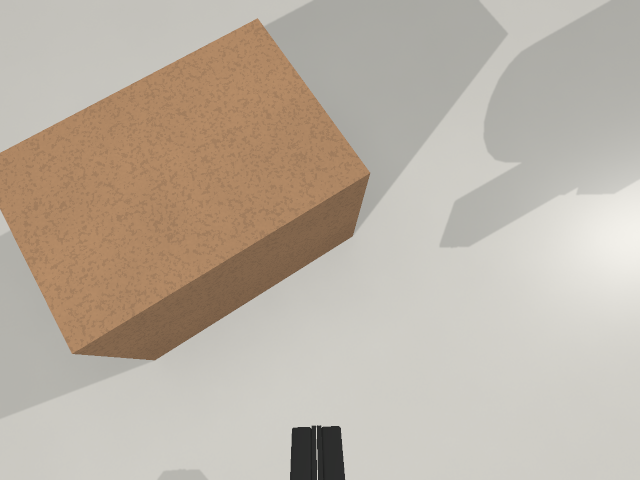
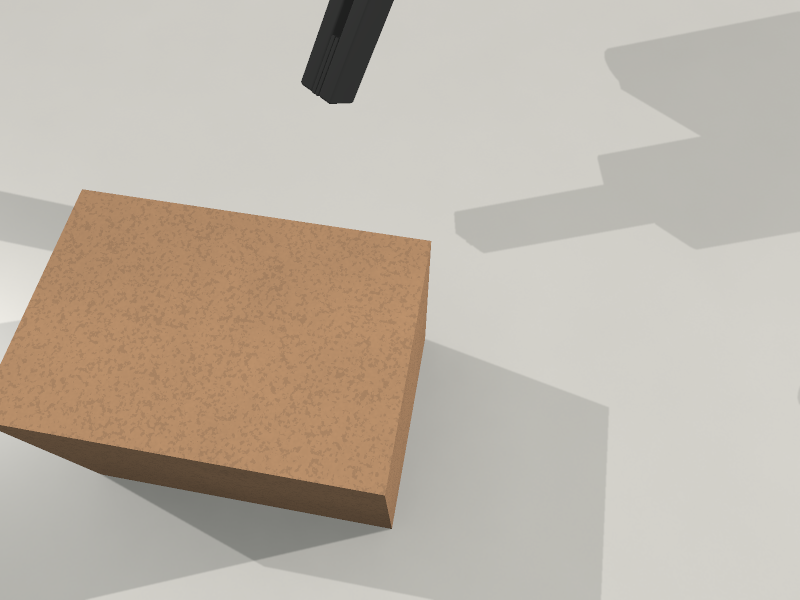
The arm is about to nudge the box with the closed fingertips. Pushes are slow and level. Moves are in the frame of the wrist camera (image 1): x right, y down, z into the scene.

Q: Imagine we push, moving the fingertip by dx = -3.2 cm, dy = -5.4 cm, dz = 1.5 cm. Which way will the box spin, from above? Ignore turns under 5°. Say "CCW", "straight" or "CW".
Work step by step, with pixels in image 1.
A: The push goes from [316, 441] to [209, 235].
In image 1, it goes mostly up.
The center of mass is at [201, 207]. Projected to the push's height, it's at [185, 184].
The push's line passes through the center of mass.
Pushing up, through the center of mass, slides it with almost no turn.
Answer: straight

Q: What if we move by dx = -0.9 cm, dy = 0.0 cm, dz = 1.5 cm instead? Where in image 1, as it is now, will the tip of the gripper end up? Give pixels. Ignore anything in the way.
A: [286, 420]

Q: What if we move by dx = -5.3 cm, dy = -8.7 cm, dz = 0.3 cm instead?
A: [119, 113]
